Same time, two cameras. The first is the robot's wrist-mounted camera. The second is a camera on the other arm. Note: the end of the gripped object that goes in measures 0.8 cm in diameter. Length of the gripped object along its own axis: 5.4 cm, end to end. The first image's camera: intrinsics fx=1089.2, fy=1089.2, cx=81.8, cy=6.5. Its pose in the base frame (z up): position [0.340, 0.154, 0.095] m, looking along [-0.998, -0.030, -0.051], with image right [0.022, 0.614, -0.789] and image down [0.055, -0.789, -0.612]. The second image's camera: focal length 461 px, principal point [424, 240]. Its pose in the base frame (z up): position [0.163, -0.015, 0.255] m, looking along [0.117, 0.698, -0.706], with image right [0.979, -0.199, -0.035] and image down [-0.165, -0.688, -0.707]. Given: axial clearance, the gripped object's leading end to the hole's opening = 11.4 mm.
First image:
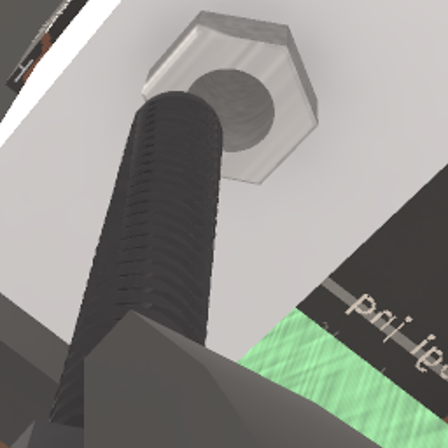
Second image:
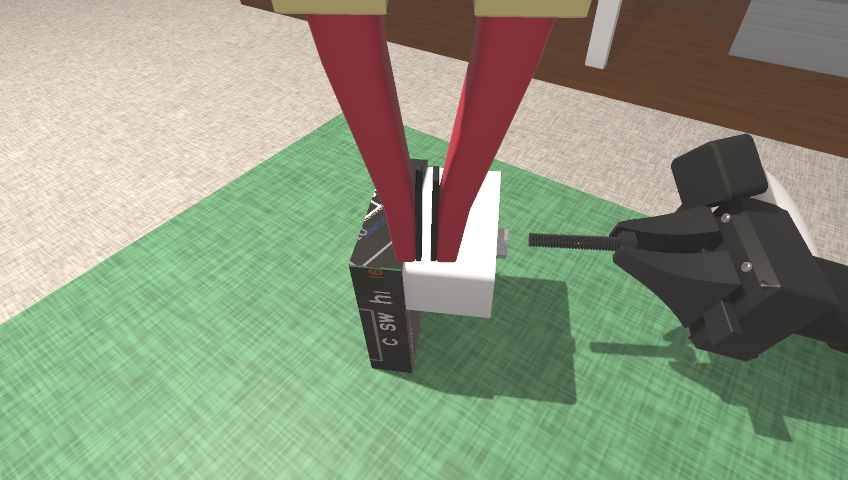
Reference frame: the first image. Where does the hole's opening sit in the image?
[228, 111]

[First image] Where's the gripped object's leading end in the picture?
[177, 131]

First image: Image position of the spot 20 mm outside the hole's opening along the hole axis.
[211, 215]

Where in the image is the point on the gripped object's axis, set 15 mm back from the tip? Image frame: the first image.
[162, 212]

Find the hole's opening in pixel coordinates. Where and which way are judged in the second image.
[507, 244]

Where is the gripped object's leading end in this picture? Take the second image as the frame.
[529, 239]

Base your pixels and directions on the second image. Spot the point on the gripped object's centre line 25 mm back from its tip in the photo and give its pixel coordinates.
[576, 242]

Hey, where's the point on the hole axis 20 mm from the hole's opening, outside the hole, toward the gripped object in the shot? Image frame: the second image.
[544, 247]

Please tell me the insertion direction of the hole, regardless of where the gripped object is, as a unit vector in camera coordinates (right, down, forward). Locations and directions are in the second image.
[-0.99, -0.08, 0.13]

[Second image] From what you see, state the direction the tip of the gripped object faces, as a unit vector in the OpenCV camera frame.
[-0.99, -0.05, 0.09]

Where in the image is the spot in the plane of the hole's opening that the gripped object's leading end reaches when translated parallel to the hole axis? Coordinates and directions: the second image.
[508, 237]

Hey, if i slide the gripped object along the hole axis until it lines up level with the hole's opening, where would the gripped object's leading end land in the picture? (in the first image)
[190, 80]

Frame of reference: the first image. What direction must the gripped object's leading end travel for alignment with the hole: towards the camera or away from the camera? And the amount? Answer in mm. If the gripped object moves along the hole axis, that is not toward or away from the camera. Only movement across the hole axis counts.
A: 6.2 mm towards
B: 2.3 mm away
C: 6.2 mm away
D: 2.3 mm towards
B

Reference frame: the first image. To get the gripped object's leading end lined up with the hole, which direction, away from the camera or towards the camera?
Away

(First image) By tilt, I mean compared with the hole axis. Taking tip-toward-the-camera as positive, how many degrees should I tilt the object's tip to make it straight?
2 degrees

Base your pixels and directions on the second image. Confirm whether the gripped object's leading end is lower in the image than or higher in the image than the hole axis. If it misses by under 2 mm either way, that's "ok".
Higher

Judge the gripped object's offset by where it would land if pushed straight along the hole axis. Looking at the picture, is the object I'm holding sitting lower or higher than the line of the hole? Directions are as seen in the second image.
higher
